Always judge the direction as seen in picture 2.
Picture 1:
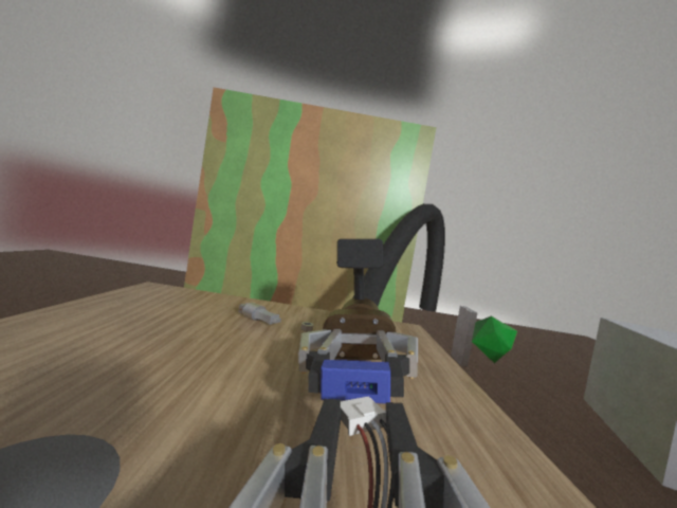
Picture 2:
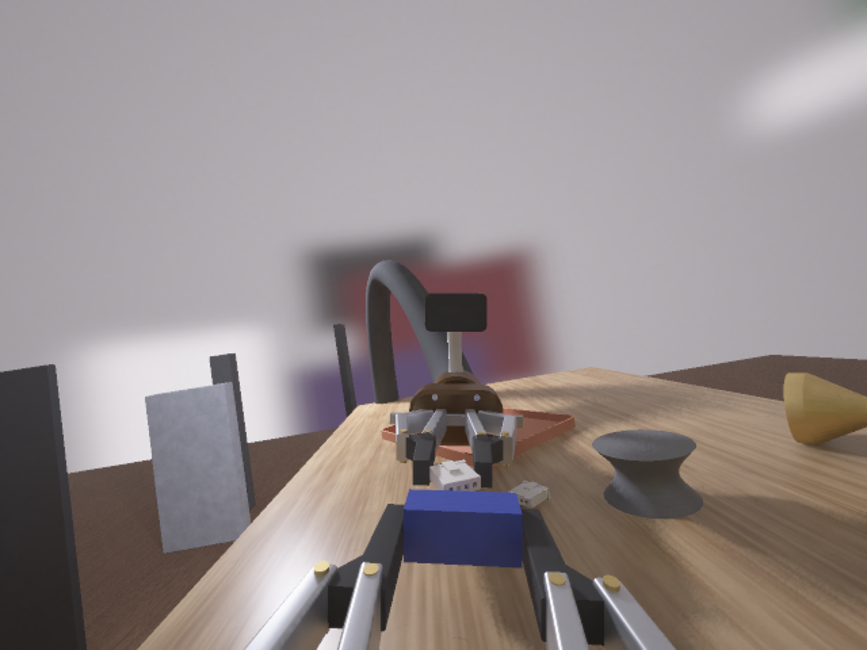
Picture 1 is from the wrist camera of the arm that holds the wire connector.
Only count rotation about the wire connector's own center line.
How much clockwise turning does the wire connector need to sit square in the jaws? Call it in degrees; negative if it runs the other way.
0

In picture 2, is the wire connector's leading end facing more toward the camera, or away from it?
toward
